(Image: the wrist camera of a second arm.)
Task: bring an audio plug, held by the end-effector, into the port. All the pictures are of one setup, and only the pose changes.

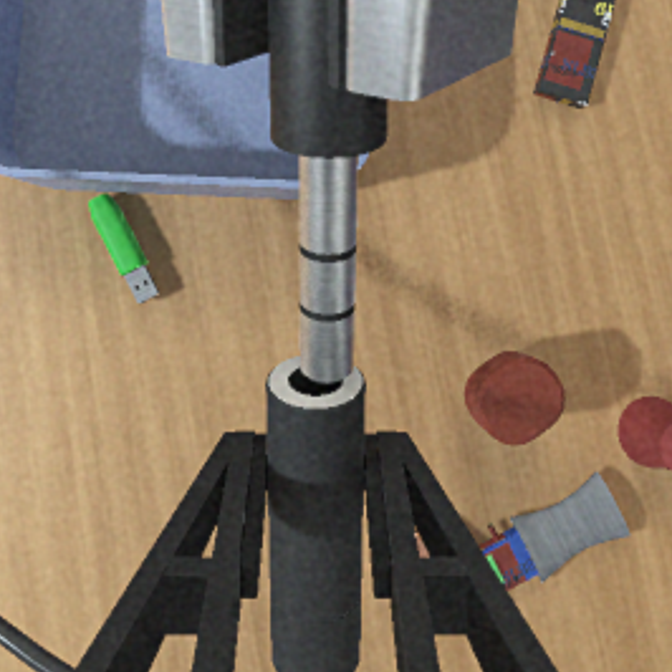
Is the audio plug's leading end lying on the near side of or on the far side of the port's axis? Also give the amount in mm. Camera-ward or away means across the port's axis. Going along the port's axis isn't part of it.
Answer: 1 mm to the near side

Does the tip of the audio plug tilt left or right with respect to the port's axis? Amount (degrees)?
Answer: 0.1° left

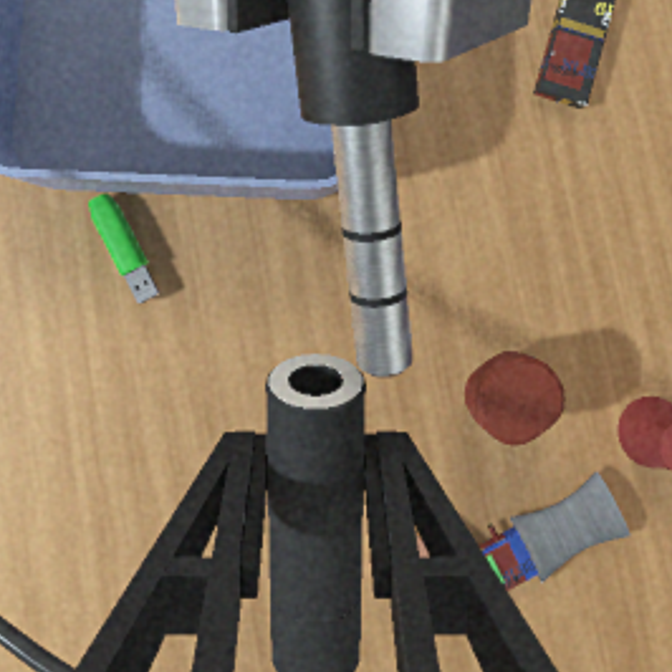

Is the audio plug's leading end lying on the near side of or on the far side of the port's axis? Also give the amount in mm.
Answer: 5 mm to the near side

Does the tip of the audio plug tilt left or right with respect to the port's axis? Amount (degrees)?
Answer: 6.4° right

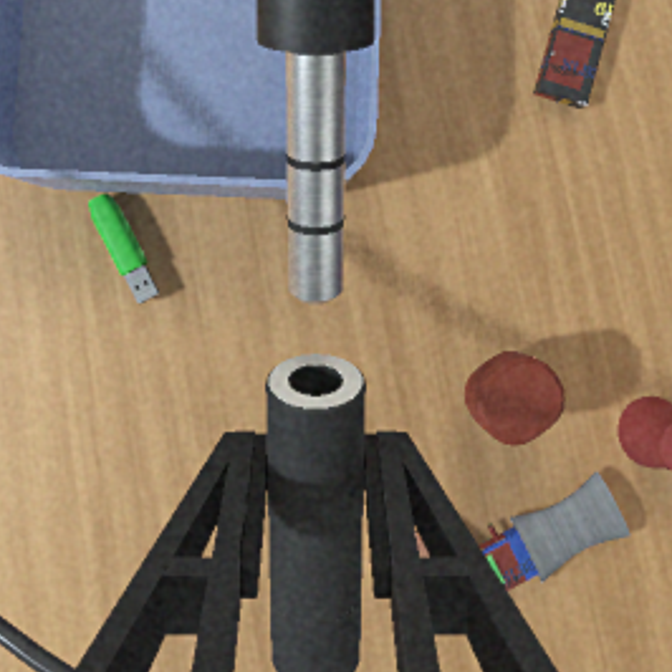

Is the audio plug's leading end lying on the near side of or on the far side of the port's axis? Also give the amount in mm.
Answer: 0 mm

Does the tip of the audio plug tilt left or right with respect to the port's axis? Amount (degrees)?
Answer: 0.0°

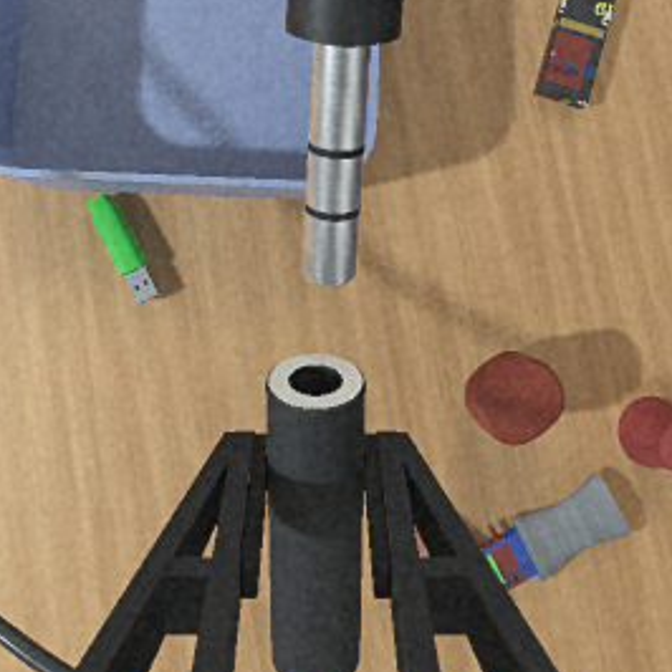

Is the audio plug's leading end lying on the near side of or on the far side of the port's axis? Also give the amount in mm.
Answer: 3 mm to the far side

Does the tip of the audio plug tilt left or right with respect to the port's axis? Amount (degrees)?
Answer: 2.7° left

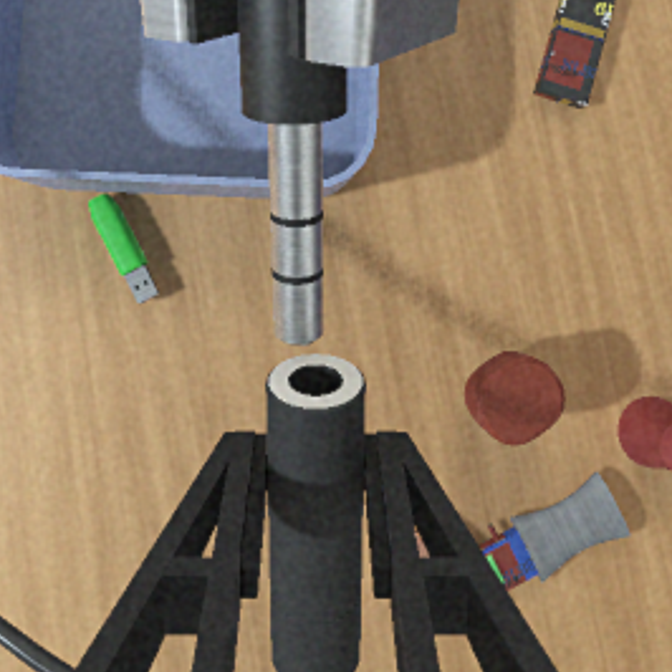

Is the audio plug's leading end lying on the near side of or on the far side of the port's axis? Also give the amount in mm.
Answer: 7 mm to the far side

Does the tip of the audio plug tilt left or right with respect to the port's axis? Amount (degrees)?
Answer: 0.6° right

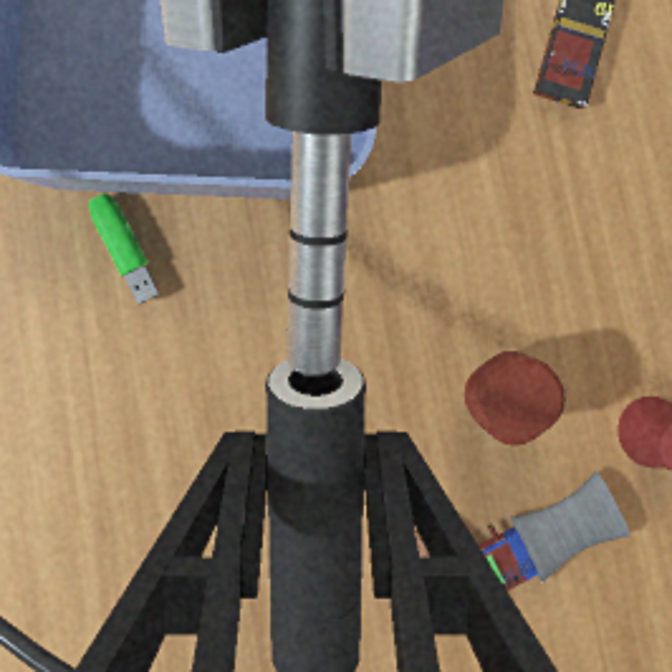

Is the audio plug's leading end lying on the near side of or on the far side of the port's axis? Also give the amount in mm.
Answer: 2 mm to the near side

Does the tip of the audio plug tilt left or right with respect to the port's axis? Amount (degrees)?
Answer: 1.9° left

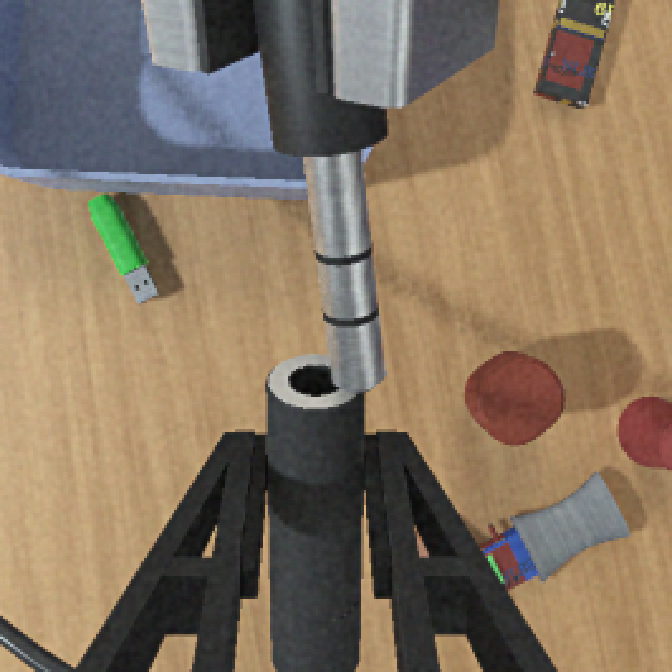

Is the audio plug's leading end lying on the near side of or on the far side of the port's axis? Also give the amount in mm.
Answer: 3 mm to the near side

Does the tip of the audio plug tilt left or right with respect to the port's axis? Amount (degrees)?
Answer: 6.8° right

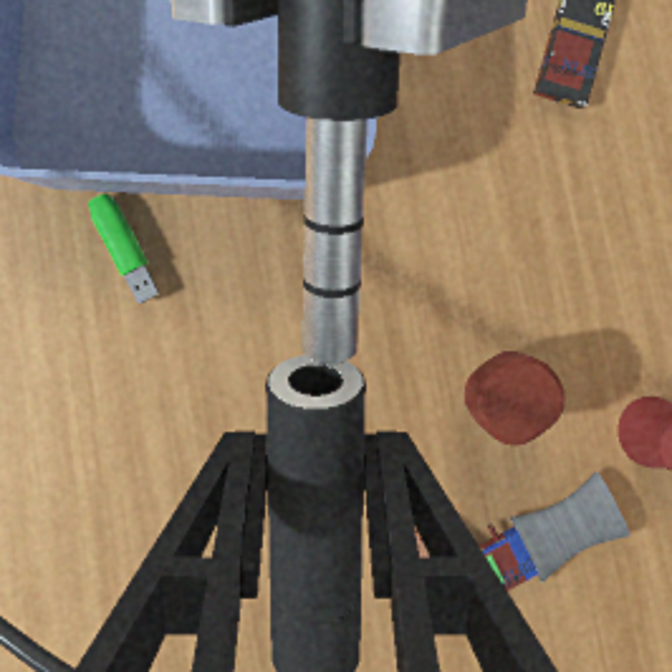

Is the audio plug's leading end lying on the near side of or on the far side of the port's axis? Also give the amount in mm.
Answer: 4 mm to the near side

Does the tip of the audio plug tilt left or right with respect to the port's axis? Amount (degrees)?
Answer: 1.2° left
